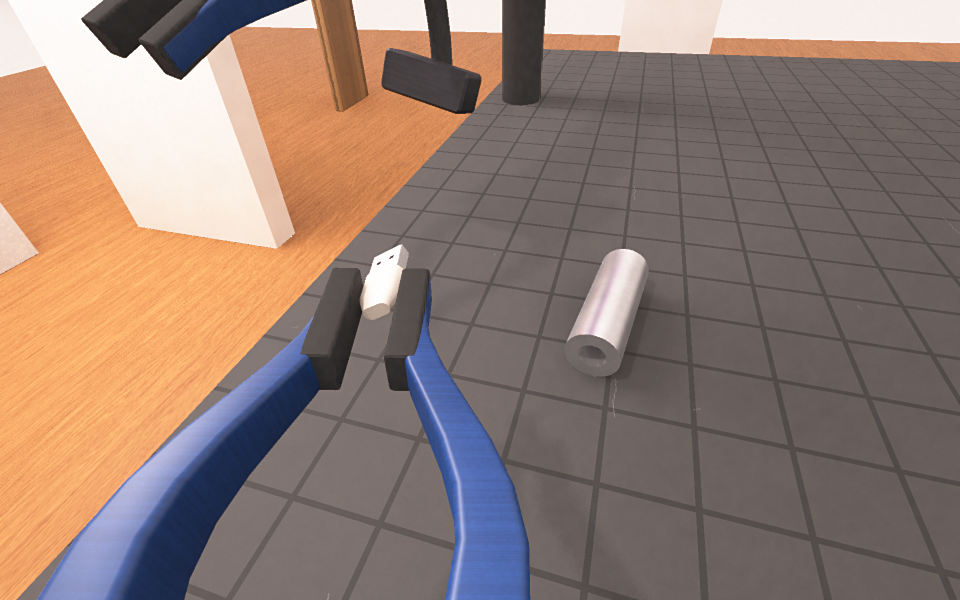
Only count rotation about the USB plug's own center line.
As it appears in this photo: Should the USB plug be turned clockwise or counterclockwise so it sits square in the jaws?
clockwise
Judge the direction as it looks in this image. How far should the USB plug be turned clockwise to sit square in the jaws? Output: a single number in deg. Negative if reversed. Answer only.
30.0
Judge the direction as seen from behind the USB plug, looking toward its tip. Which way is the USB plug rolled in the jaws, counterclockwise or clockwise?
counterclockwise
